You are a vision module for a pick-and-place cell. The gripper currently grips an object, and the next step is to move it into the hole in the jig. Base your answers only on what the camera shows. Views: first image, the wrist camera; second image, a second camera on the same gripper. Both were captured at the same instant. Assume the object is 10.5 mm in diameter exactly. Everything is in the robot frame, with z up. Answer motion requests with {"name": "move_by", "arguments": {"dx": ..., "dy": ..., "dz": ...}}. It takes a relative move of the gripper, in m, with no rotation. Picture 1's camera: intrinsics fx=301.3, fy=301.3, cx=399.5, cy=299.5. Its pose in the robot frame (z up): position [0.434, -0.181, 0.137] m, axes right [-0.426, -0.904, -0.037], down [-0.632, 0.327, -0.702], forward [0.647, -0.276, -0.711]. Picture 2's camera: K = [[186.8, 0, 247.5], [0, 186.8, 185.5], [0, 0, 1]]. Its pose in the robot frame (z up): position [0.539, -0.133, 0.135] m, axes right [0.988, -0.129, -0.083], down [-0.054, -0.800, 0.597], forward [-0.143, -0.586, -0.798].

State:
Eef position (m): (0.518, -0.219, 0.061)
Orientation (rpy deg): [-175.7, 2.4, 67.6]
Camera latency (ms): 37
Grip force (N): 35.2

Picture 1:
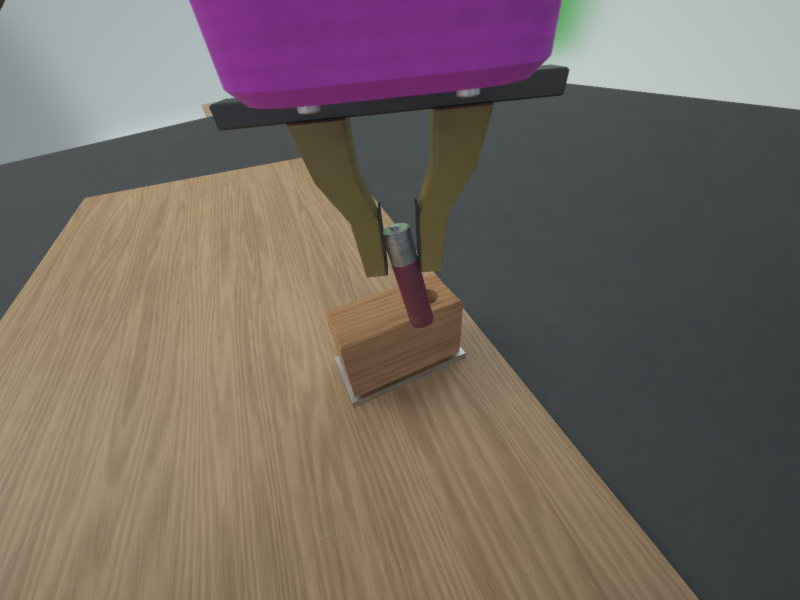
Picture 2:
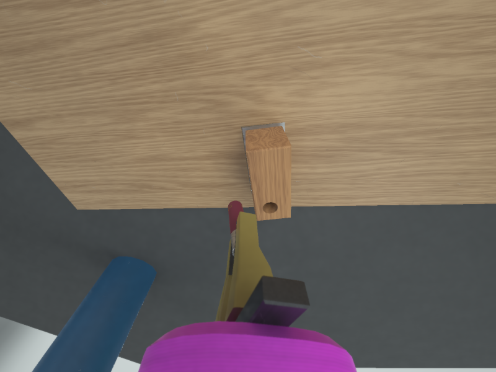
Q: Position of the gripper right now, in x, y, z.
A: (0.518, -0.219, 0.061)

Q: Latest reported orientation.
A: [-175.7, 2.4, 67.6]

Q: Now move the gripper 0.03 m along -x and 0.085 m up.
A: {"name": "move_by", "arguments": {"dx": -0.030, "dy": 0.000, "dz": 0.085}}

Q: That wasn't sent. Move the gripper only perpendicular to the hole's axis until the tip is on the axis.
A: {"name": "move_by", "arguments": {"dx": 0.026, "dy": -0.016, "dz": -0.002}}
